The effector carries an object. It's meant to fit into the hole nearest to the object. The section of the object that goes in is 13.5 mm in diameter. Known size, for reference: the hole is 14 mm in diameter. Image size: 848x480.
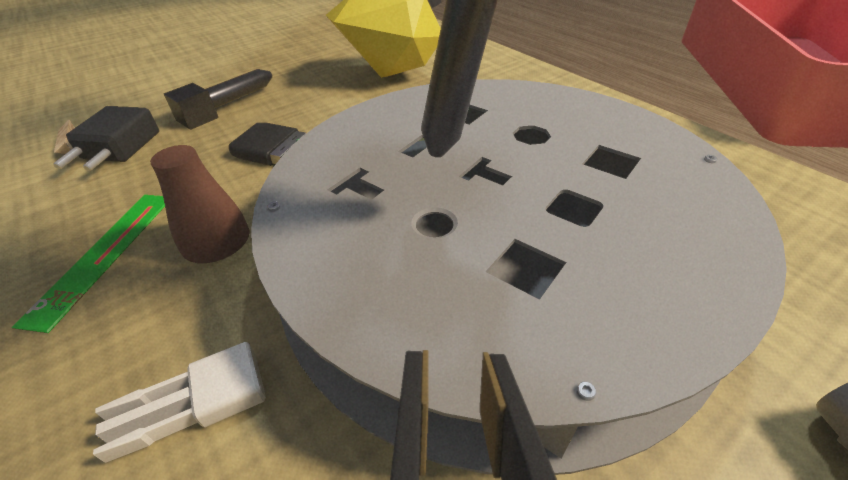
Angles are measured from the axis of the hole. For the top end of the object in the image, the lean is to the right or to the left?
right
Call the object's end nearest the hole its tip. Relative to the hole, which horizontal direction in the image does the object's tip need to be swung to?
Right
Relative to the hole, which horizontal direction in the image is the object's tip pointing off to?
Left
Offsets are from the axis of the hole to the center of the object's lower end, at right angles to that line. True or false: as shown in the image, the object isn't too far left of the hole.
True
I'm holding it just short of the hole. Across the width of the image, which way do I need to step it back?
To the left.
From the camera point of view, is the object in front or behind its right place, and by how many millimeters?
Behind, 7 mm
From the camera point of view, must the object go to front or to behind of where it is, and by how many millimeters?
To front, 7 mm
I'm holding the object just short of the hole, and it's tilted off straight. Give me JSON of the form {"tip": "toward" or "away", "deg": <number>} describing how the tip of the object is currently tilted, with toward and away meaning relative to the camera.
{"tip": "toward", "deg": 2.2}
